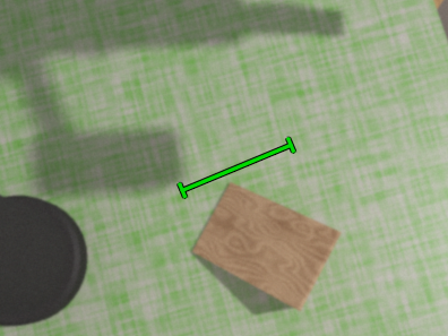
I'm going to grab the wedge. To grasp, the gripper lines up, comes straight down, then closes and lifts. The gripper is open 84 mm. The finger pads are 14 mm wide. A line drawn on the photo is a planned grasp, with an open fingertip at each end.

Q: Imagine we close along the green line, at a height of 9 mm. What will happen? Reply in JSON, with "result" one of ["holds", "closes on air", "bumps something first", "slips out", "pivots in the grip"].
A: {"result": "closes on air"}
